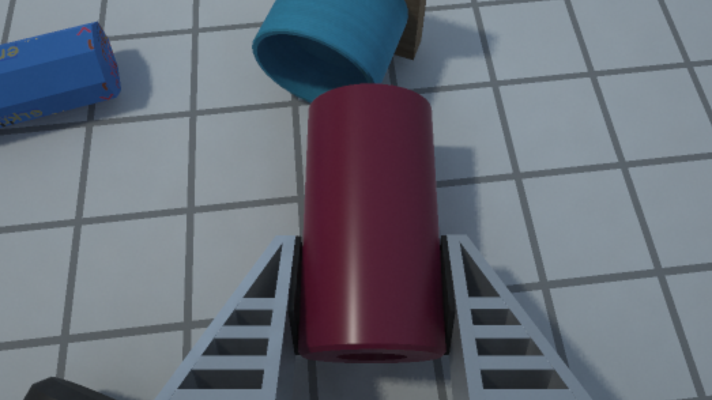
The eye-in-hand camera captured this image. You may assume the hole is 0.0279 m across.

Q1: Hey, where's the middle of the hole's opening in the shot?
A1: (312, 73)
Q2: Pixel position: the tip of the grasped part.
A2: (370, 113)
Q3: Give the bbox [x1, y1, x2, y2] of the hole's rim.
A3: [257, 34, 369, 107]
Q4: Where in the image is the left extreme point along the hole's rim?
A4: (257, 48)
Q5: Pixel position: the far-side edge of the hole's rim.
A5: (304, 98)
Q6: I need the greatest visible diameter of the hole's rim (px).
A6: 122
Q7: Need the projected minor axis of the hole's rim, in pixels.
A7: 56
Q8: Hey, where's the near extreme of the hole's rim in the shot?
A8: (322, 44)
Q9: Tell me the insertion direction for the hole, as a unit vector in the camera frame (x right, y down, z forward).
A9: [0.35, -0.82, 0.46]
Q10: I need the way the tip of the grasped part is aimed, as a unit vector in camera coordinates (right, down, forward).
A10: [0.00, -0.89, 0.46]
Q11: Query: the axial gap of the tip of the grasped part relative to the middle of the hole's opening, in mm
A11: 5
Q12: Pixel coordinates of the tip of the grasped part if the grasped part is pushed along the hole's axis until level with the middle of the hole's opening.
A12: (377, 95)
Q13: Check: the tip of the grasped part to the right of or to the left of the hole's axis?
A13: Right
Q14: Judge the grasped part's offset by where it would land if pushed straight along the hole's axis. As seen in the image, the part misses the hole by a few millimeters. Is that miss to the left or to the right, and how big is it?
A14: To the right, 15 mm
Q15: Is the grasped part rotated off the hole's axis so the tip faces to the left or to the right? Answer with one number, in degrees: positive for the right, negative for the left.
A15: -20.4
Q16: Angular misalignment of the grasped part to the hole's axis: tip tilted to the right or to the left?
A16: Left
